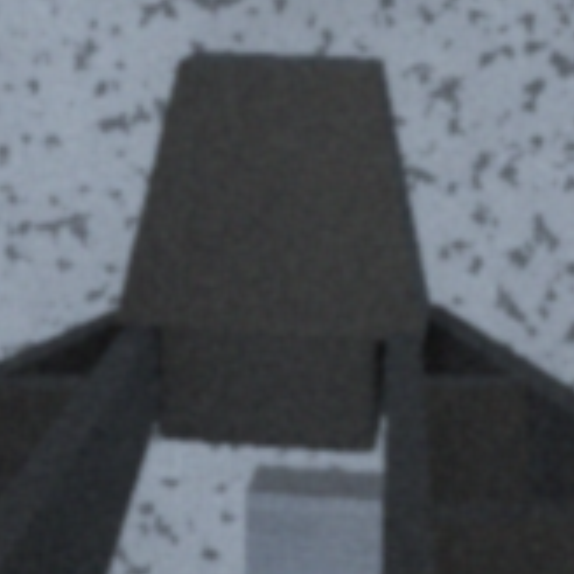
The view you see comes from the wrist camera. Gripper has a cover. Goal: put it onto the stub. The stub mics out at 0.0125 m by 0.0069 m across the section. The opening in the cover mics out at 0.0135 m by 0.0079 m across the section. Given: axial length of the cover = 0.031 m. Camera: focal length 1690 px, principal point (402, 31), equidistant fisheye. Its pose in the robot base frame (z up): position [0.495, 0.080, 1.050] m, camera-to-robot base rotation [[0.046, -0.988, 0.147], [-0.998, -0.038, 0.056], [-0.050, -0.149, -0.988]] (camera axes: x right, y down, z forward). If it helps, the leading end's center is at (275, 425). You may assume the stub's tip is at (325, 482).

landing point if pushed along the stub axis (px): (274, 482)
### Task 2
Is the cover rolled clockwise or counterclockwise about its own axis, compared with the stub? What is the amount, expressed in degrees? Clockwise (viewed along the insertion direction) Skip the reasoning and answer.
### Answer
0.0°
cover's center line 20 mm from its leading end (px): (279, 189)
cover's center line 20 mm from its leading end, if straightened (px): (279, 189)
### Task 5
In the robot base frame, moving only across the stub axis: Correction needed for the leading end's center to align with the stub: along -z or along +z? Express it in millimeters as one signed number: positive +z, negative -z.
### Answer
-1
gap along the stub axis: 5 mm
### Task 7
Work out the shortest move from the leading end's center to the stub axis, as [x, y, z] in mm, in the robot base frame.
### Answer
[0.2, -4.2, -0.6]
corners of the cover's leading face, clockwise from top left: (184, 396), (386, 409), (375, 456), (156, 441)
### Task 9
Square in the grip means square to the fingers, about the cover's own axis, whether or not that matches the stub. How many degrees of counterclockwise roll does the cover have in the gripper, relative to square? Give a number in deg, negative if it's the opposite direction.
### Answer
-3.9
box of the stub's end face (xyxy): [245, 464, 402, 501]
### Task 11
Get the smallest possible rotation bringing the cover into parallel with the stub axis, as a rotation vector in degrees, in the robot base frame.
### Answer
[0, 0, 0]
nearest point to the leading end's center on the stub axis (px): (326, 425)
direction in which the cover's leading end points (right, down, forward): [-0.03, 0.99, 0.10]
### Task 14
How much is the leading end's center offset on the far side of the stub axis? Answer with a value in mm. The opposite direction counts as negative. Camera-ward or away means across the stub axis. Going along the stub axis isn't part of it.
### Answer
0
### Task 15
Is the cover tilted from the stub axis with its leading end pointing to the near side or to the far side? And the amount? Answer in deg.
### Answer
far side, 0.1°
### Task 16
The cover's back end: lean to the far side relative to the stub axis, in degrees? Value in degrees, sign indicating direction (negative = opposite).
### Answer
-0.1
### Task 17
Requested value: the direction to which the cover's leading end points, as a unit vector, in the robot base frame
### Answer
[-0.97, 0.00, -0.24]
